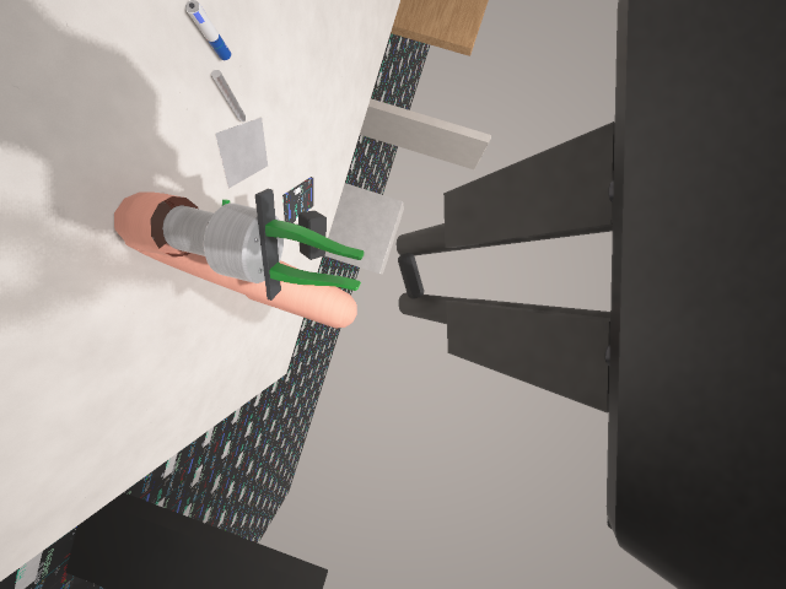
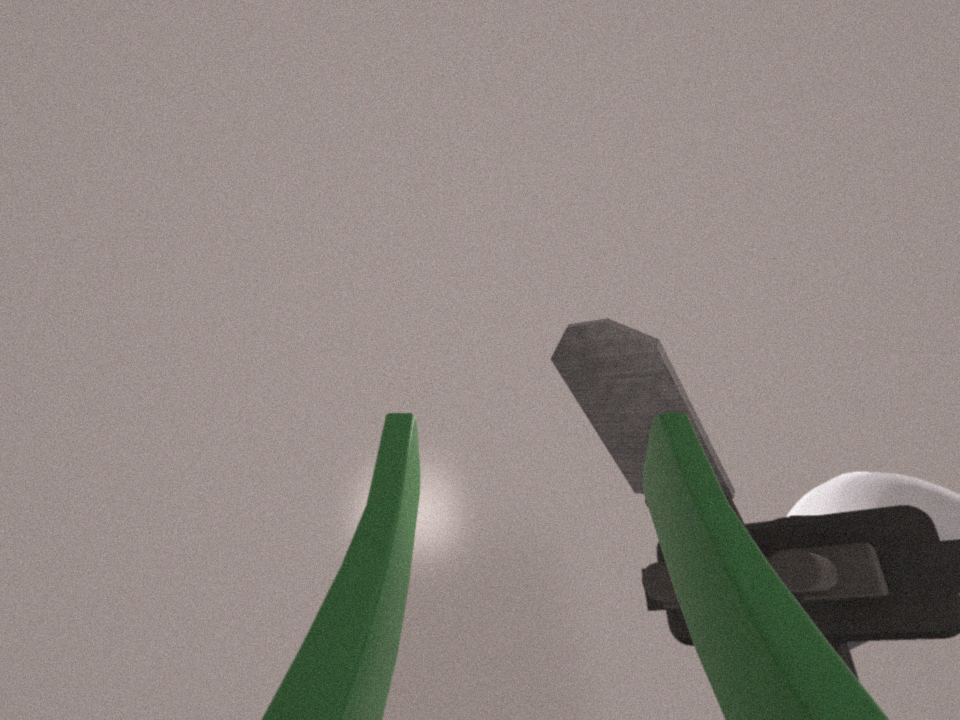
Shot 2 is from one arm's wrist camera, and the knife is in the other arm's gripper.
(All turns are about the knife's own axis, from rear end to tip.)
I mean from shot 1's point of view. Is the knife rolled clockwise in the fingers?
no
